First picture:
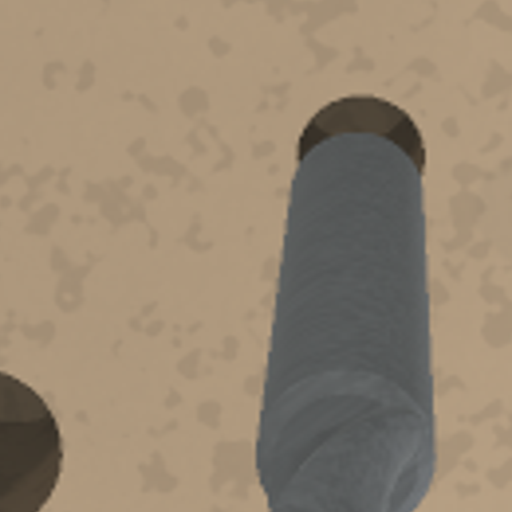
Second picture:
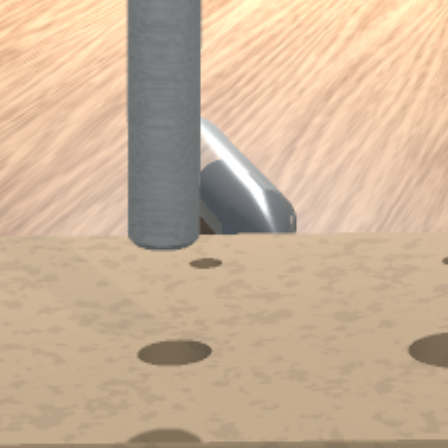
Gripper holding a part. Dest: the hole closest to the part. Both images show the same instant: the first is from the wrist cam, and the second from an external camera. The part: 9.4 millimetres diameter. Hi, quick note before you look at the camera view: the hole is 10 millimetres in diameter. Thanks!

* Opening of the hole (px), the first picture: [360, 158]
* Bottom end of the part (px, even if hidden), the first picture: [356, 192]
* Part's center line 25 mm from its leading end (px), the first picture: [351, 316]
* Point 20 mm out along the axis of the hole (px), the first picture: [364, 228]
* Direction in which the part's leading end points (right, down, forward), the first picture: [0.00, -0.15, 0.99]
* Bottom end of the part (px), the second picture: [163, 242]
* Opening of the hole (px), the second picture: [174, 352]
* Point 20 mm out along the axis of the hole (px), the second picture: [168, 210]
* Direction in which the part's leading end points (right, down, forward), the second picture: [-0.04, 0.97, 0.24]
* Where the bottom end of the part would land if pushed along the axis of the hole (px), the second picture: [169, 356]
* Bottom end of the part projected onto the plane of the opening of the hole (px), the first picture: [354, 139]

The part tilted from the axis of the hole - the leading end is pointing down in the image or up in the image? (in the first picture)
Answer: Up

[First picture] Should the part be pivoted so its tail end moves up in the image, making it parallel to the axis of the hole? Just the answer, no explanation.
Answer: Yes

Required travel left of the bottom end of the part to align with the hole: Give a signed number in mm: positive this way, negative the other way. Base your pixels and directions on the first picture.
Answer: -0.5

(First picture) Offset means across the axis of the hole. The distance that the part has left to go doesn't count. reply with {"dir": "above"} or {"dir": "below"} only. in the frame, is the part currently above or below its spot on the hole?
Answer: {"dir": "above"}

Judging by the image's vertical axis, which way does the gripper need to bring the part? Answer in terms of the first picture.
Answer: Down

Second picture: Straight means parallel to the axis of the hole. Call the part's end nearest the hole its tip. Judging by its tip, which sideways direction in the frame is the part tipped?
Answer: Left

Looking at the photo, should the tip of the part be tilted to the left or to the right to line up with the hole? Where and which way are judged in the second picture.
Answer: To the right.
